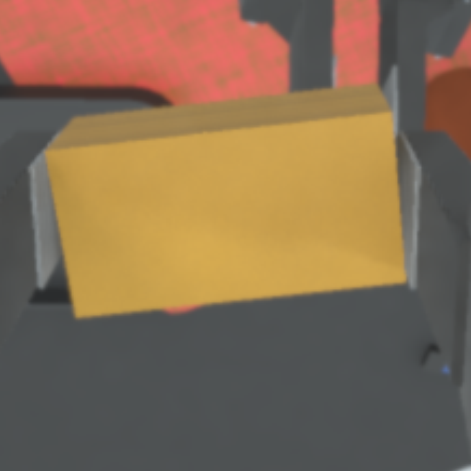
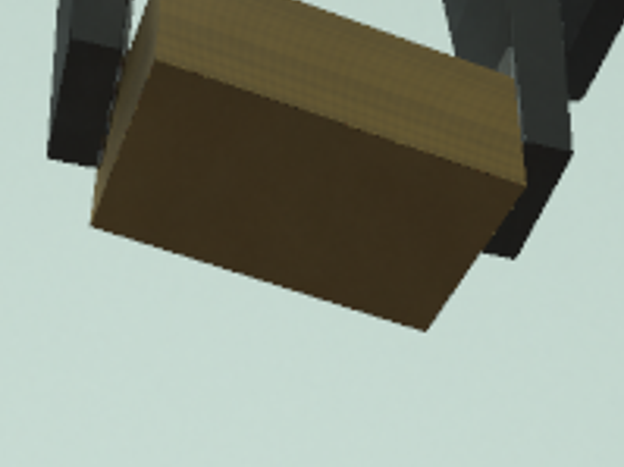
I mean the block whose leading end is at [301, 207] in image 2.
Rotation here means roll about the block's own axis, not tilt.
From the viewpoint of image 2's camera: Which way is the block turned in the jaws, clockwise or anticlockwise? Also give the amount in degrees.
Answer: 7 degrees clockwise
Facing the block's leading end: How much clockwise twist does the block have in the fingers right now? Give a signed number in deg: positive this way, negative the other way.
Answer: 7
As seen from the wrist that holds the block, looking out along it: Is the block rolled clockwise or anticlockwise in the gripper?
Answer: Anticlockwise
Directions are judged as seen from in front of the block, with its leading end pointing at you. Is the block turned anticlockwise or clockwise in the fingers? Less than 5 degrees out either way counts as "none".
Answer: Clockwise
